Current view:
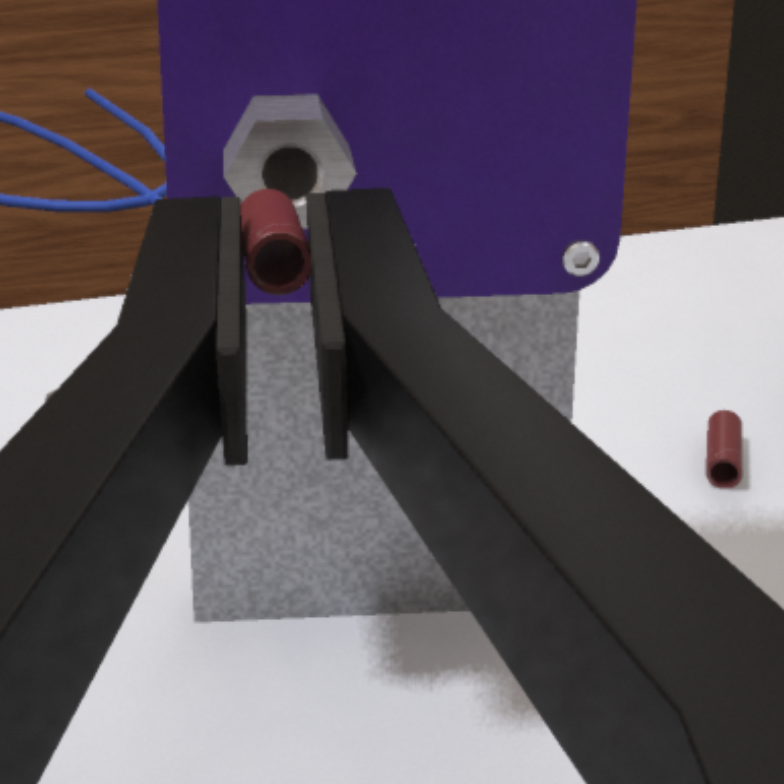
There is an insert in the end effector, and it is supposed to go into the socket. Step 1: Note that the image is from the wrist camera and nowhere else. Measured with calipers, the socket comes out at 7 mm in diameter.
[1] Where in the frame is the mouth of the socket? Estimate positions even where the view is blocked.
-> (290, 175)

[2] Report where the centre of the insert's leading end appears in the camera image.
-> (267, 217)

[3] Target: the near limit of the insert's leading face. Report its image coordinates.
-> (263, 189)

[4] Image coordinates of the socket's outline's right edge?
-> (318, 172)

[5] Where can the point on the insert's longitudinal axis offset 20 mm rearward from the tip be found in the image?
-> (279, 262)

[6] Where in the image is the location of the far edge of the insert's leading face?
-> (270, 246)

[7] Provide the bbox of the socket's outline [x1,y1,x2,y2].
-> [262, 148, 318, 201]

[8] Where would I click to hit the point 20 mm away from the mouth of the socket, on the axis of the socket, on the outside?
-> (298, 231)

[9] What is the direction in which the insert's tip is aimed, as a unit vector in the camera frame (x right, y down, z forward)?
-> [-0.09, -0.26, 0.96]

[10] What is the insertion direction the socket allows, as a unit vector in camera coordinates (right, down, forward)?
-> [-0.05, -0.37, 0.93]

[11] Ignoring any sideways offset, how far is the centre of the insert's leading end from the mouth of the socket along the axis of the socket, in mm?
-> 17.0 mm

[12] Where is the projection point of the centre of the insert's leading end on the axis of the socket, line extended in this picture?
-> (297, 222)

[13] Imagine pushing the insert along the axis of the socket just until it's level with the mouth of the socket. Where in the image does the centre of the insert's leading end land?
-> (262, 171)

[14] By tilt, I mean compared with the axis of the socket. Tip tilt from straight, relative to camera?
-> 7° away from the camera.

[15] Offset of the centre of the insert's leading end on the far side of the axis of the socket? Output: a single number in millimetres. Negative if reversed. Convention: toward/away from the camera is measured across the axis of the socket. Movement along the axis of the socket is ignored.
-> -1.0

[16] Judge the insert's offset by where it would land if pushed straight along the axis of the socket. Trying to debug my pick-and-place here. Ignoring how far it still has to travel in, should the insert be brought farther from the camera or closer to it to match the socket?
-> Farther
